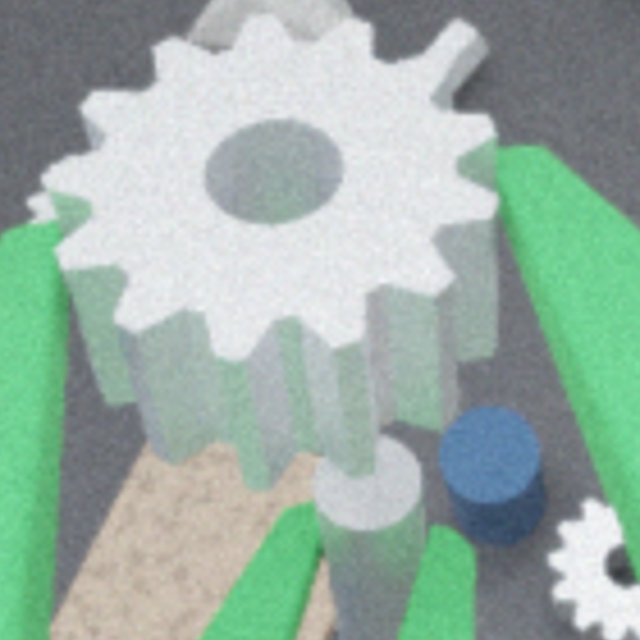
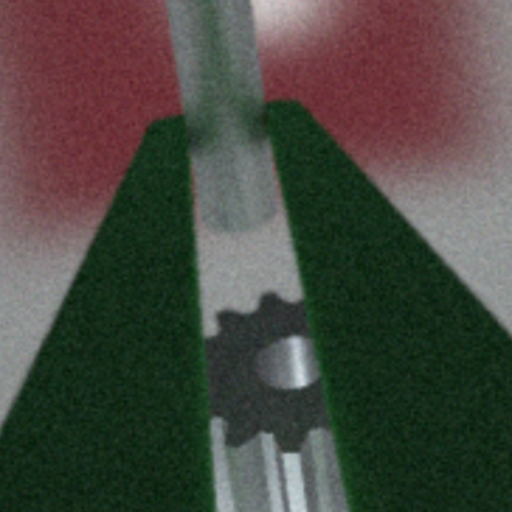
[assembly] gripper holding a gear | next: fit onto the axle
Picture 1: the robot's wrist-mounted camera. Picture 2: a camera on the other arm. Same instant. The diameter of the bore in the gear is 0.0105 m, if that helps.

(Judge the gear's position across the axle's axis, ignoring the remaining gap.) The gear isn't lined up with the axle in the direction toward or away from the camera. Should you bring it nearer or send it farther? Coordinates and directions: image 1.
Nearer
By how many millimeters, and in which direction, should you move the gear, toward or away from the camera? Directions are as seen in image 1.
1.4 mm toward the camera
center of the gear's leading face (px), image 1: (296, 310)
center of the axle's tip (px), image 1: (367, 481)
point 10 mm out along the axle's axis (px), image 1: (360, 423)
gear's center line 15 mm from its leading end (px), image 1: (277, 193)
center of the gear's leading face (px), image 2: (291, 362)
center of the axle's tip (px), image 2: (239, 211)
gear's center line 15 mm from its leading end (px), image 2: (302, 441)
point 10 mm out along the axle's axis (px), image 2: (248, 273)
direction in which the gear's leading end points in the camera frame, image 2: [-0.09, -0.91, -0.40]
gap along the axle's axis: 0.0260 m
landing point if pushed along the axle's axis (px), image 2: (272, 207)
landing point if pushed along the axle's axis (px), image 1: (322, 475)
